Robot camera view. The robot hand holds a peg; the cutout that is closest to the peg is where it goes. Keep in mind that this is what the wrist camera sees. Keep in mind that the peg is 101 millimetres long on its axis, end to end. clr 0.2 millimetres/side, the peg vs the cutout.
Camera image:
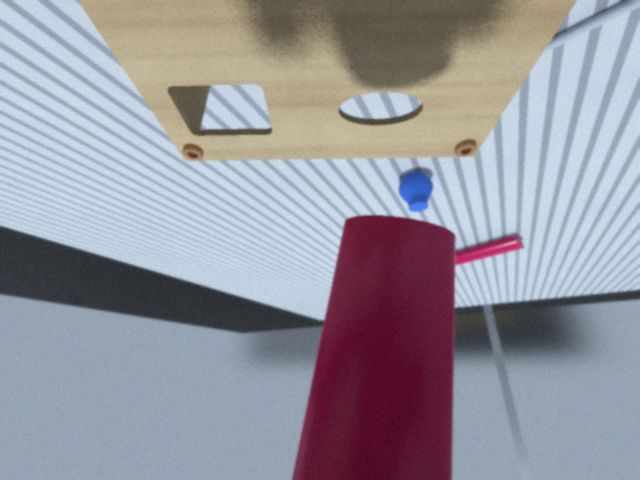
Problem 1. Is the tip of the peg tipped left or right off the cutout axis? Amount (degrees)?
Right, 11°
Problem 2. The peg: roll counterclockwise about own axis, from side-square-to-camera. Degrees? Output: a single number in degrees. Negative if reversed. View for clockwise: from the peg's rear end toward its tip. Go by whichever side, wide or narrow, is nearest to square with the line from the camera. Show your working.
Across its tip, its midline runs from [345, 222] to [453, 238]
Square to the camera, that would run from [345, 225] to [455, 235]
So it's rolled about 5° clockwise
Answer: -5
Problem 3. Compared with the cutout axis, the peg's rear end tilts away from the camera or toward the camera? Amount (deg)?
Toward, 4°
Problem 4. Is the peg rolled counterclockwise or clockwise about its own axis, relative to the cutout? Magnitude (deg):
Counterclockwise, 3°
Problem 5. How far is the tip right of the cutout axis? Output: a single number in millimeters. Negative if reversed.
0.9
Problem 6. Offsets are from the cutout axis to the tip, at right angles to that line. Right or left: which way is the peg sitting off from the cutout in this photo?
right
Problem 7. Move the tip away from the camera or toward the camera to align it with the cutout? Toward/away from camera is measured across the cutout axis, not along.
Away
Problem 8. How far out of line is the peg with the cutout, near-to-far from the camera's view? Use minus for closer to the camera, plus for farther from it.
-4.0 mm
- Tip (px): [398, 230]
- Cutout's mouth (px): [380, 109]
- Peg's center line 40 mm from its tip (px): [374, 437]
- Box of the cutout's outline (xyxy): [339, 92, 423, 125]
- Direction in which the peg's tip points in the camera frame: [0.21, -0.88, 0.43]
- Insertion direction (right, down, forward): [0.00, -0.91, 0.42]
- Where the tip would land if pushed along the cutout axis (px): [382, 98]
